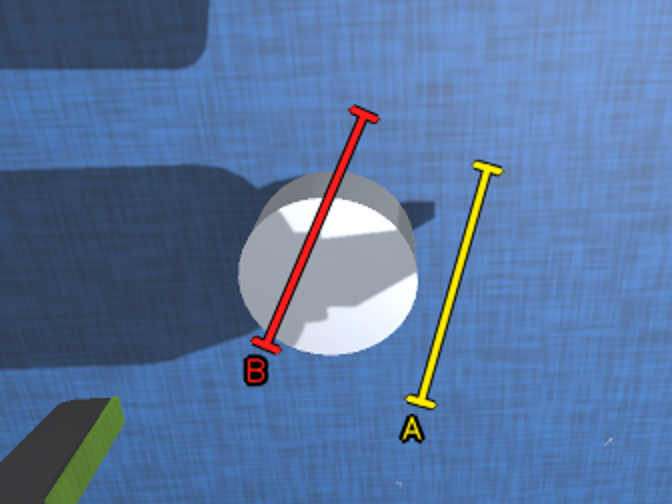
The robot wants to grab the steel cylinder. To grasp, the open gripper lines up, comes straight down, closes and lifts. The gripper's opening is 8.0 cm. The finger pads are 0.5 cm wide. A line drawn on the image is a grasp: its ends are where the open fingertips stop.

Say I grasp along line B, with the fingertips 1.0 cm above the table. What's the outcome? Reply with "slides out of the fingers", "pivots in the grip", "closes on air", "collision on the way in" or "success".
success
